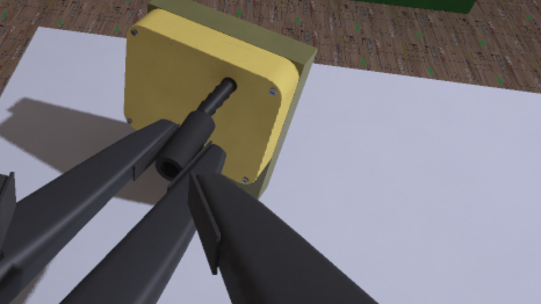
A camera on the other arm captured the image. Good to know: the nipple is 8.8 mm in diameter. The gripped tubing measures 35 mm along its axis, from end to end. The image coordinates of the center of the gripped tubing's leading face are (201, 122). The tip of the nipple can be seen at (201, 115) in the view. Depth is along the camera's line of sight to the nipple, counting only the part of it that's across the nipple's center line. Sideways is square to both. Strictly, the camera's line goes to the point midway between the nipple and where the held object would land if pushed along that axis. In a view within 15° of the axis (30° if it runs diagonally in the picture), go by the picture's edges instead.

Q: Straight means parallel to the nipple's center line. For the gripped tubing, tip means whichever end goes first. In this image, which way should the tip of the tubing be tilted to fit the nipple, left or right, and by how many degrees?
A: Right, 6 degrees
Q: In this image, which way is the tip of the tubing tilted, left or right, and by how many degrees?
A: Left, 6 degrees
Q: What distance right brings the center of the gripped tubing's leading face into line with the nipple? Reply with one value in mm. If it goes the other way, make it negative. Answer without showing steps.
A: -2
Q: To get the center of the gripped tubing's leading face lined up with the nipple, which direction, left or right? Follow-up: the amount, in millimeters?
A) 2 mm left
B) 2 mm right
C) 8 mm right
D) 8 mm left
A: A
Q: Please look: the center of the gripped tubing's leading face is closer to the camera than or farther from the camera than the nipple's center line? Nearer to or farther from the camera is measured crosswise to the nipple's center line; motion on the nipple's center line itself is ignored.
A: closer
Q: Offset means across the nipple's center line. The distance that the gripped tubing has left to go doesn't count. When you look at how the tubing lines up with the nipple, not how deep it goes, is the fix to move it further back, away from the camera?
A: Yes
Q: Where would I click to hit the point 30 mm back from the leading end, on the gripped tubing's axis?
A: (174, 162)
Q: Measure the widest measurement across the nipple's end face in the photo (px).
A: 14 px
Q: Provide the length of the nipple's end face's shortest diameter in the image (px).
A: 10 px
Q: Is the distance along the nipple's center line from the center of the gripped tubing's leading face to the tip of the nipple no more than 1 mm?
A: no
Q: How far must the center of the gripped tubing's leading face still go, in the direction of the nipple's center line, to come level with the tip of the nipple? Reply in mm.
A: 5 mm
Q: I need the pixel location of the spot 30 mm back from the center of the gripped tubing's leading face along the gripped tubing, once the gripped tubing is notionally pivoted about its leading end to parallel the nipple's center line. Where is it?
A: (167, 159)
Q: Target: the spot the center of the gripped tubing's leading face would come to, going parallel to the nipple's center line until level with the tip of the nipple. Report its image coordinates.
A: (206, 116)
